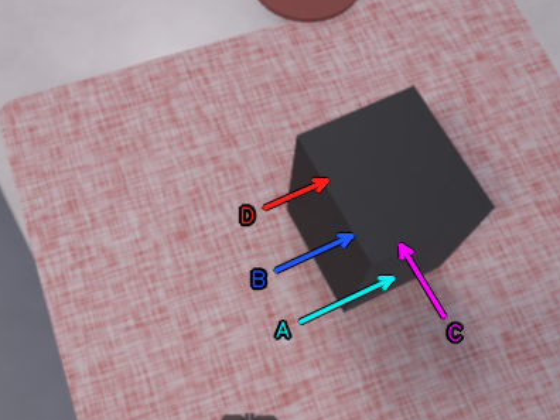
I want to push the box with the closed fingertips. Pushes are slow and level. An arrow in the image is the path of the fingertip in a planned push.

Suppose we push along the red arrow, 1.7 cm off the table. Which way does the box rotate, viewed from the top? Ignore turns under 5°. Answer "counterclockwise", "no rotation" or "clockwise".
clockwise
